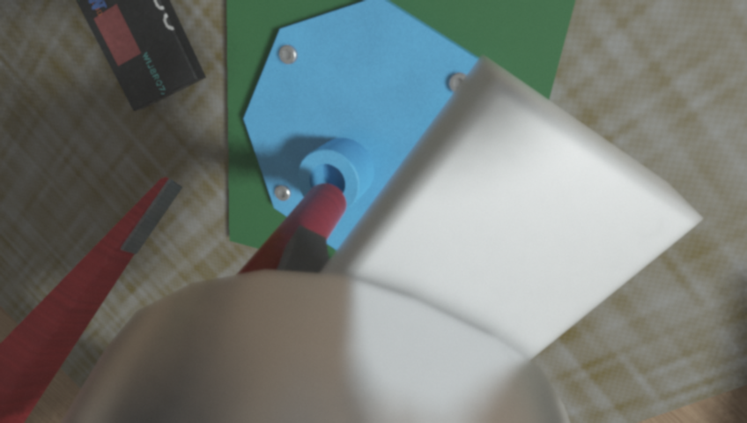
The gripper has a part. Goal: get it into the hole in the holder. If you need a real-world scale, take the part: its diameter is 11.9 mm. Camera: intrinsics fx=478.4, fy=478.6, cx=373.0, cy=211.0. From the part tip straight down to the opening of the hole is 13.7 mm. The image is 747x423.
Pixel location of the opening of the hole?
(327, 182)

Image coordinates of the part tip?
(326, 202)

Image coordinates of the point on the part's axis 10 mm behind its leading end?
(315, 217)

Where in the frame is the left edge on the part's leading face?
(307, 200)

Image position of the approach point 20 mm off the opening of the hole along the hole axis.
(299, 204)

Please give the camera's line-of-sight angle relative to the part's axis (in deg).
31

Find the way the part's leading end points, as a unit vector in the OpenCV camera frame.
[0.22, -0.42, 0.88]

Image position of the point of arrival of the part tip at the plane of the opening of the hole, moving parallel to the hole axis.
(343, 187)

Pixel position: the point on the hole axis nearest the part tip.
(309, 197)

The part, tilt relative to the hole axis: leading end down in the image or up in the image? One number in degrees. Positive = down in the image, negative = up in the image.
-3

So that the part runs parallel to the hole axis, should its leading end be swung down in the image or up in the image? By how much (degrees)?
3 deg down

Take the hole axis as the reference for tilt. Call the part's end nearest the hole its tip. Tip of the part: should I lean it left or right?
Right.

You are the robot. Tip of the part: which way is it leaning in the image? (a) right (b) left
b

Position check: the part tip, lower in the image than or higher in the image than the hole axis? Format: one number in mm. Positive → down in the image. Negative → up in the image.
1.0

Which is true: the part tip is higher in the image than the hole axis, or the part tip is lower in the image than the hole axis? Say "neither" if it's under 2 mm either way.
neither
